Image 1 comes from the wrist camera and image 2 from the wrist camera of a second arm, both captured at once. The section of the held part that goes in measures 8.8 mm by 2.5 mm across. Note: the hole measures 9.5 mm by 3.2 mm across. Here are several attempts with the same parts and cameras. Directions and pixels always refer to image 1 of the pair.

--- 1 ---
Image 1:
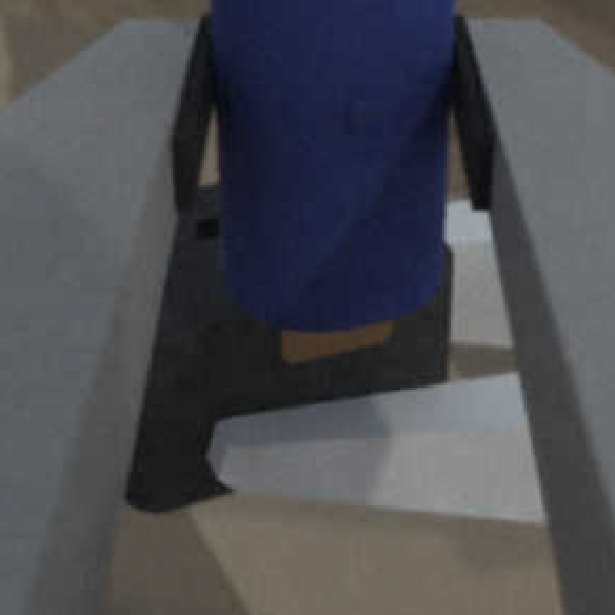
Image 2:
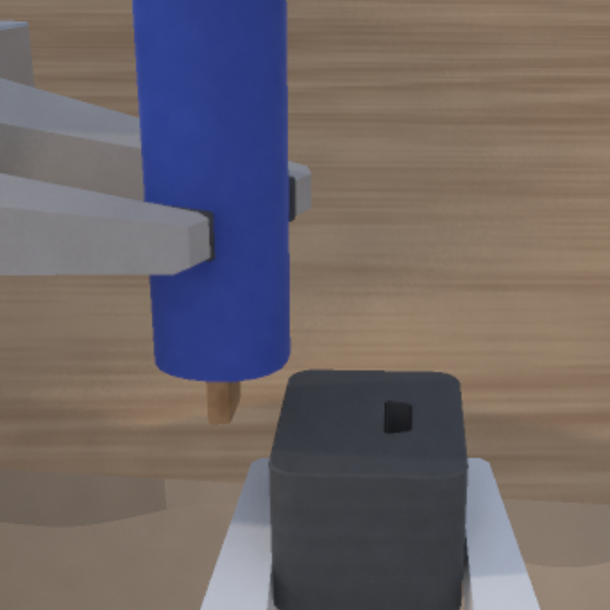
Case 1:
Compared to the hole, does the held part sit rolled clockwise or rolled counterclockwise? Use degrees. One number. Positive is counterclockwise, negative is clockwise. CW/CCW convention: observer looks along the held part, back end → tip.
-2
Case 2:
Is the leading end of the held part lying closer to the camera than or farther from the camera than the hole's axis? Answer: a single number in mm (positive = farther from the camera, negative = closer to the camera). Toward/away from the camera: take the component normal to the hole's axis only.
-18.3
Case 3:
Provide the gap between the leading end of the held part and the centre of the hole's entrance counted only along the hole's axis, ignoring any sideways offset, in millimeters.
0.5

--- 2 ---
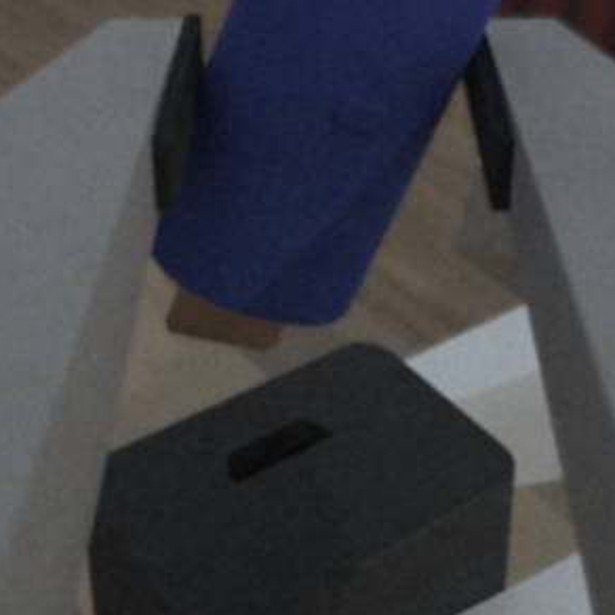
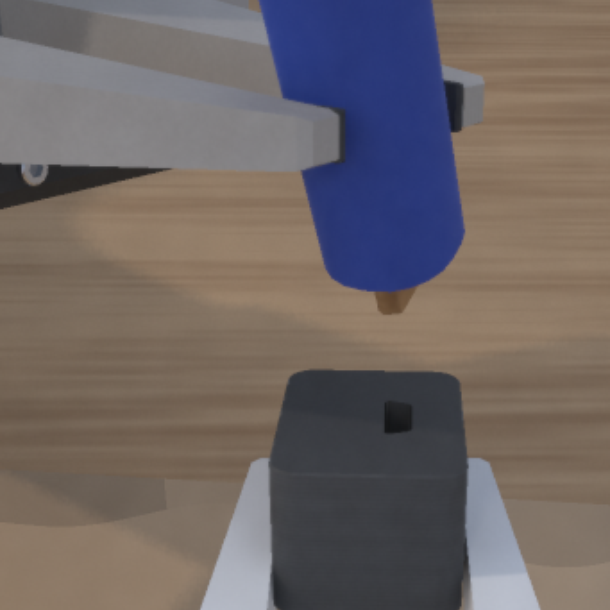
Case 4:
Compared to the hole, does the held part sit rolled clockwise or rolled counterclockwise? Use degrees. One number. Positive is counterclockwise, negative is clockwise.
-23
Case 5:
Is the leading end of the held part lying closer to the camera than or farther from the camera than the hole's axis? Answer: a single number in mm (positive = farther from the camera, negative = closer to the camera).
-2.1
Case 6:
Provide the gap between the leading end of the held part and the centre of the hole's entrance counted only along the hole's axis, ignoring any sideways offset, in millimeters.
13.0
